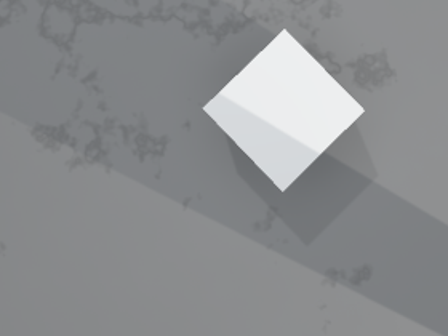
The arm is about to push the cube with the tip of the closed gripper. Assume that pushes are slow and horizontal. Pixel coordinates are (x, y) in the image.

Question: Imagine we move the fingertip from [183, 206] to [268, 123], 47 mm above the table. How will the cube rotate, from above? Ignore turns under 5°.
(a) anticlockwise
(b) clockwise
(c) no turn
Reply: c
